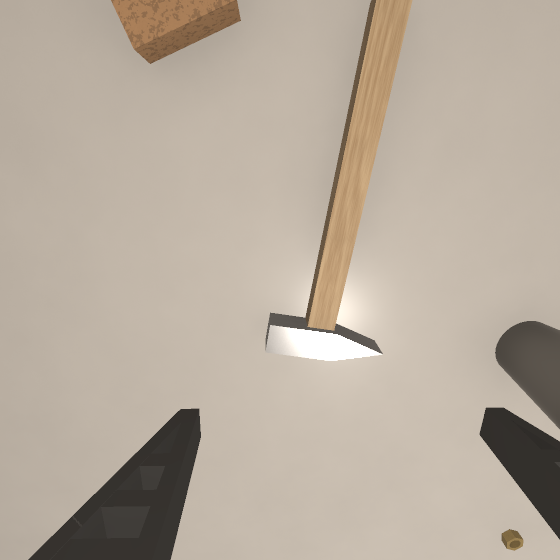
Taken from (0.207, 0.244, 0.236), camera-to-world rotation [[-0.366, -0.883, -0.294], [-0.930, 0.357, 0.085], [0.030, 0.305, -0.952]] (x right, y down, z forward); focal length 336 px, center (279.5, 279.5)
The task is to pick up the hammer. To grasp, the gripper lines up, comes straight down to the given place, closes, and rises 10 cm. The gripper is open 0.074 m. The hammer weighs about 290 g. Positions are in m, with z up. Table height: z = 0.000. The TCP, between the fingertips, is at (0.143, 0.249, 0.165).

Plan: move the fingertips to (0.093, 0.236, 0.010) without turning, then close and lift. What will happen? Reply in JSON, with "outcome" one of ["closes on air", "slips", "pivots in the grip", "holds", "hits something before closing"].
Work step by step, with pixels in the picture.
Open fingertips: (286, 318) and (386, 319)
Their height above the table: 0.010 m
Way in: a finger hits the hammer at (283, 331).
Answer: {"outcome": "hits something before closing"}

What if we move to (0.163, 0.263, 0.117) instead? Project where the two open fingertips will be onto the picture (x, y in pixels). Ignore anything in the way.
(167, 306) and (361, 307)
